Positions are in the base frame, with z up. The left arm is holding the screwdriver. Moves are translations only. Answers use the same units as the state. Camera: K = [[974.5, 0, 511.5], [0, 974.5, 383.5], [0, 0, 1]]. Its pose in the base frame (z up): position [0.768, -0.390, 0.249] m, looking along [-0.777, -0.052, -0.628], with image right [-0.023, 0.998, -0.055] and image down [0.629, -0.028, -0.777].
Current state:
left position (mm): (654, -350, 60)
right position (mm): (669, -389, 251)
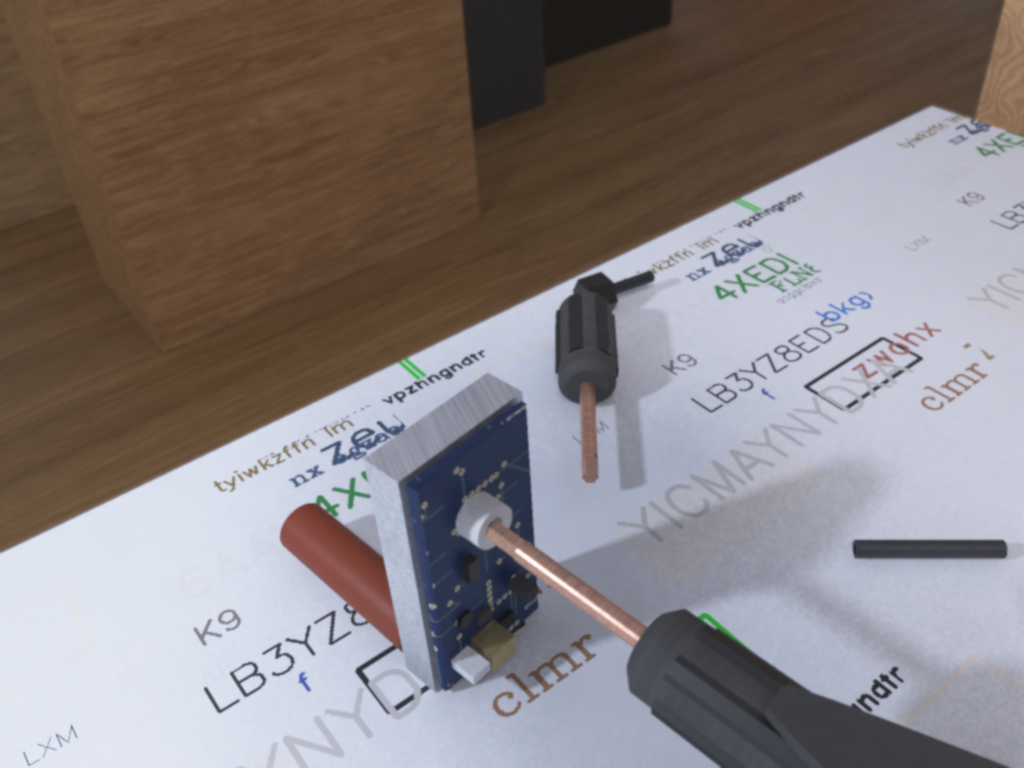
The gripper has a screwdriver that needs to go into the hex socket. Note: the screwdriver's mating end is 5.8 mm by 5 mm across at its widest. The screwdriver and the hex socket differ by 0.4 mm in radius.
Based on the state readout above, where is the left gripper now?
(654, -350, 60)
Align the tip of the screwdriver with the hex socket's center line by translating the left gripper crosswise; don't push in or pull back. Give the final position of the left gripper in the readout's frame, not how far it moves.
(652, -348, 58)
